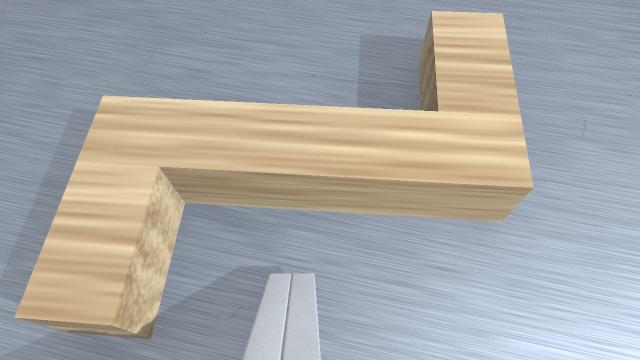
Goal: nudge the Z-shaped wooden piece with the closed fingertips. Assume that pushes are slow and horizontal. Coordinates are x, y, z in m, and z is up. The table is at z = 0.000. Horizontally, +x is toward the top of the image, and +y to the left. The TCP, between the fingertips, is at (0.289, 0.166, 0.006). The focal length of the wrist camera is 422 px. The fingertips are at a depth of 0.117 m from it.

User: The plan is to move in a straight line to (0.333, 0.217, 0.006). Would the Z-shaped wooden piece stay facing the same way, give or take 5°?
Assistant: No
